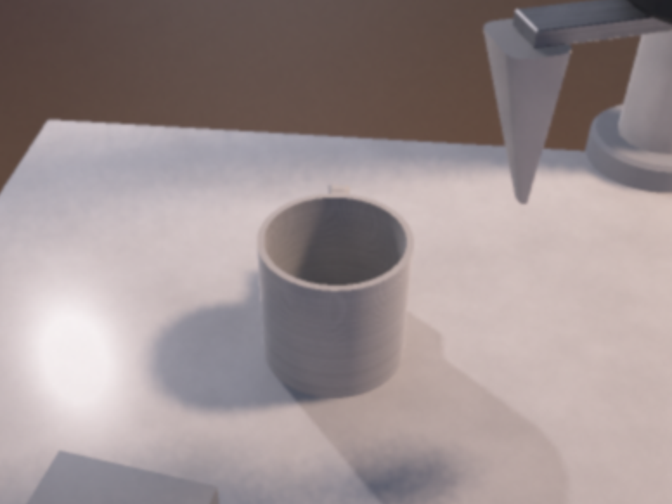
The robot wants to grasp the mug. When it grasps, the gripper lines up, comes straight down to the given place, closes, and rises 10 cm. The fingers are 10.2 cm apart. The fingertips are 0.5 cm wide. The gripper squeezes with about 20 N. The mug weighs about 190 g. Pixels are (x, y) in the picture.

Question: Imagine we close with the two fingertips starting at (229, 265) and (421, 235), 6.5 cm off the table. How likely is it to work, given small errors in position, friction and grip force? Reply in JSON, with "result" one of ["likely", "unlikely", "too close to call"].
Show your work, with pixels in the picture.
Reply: Way in: clear.
The fingers overlap it by 1.1 cm from their tips.
Width at the pads: 7.7 cm
Once gripped, the pads press on it head-on.
Weight: about 190 g
Center of mass: (334, 296), 0.1 cm horizontally from the middle of where it's gripped
The pads can hold that.
Answer: {"result": "likely"}
